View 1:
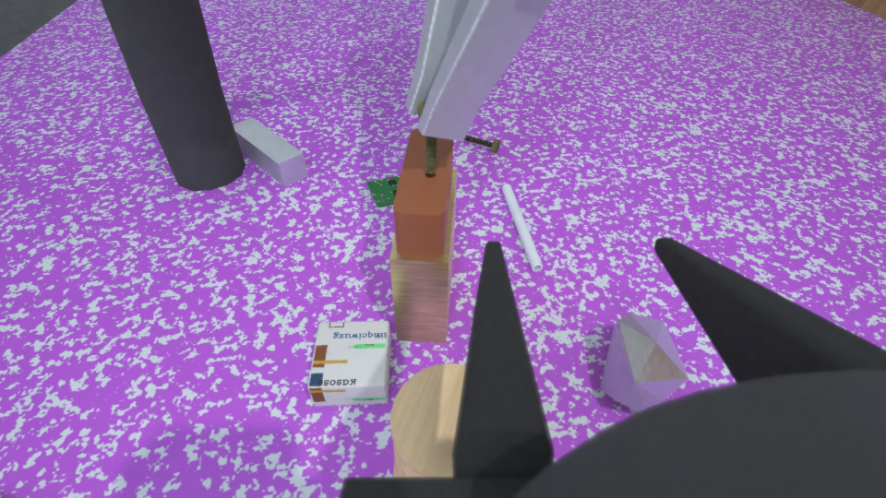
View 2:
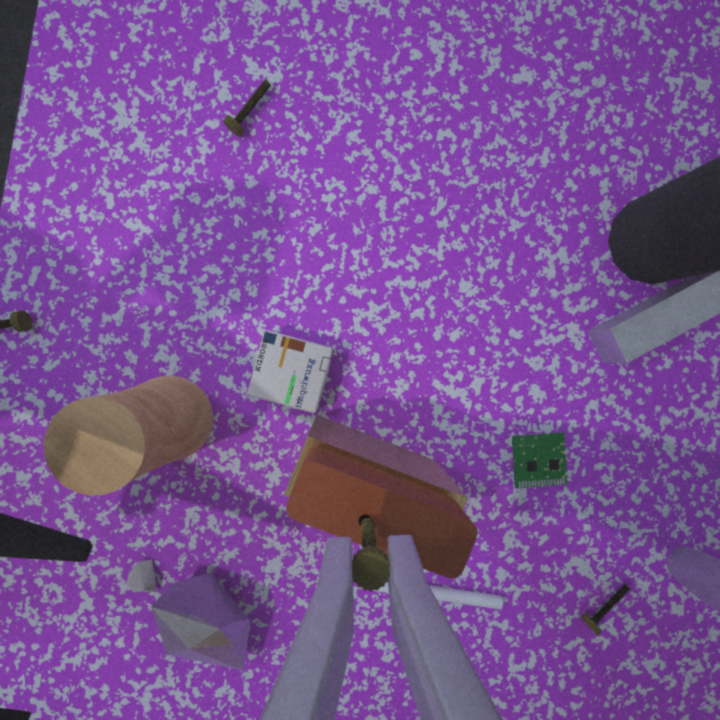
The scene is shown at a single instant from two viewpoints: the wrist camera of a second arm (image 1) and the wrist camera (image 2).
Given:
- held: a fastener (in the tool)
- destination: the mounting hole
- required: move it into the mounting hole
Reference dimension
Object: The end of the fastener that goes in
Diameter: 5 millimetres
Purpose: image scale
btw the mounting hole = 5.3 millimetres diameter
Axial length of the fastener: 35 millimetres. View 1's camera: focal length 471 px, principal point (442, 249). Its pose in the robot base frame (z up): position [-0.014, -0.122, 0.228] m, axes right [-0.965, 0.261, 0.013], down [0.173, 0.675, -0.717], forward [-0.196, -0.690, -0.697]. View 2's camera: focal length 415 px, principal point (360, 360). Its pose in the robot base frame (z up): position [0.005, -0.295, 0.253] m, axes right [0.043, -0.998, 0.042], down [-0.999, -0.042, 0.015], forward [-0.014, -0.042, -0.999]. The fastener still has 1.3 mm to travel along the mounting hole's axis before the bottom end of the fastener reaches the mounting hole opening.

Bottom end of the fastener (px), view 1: (430, 171)
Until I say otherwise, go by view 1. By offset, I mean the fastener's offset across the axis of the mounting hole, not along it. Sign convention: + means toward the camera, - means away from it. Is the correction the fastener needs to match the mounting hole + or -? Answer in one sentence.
The correction is +.
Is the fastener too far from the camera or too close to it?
Too far from the camera, by 1.1 mm.
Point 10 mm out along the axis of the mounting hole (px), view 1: (430, 157)
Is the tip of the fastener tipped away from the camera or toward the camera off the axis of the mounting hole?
Away
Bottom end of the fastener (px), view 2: (367, 524)
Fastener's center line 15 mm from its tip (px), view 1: (431, 144)
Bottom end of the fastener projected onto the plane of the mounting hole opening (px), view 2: (367, 522)
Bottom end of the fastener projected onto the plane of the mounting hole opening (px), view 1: (430, 173)
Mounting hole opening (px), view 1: (430, 174)
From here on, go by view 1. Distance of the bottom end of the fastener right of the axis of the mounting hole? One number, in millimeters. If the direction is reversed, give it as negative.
0.2
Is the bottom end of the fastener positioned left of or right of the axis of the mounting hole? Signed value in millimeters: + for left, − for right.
-0.2
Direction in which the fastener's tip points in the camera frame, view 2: [-0.01, -0.02, 1.00]
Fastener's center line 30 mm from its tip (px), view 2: (370, 563)
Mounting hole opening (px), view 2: (365, 521)
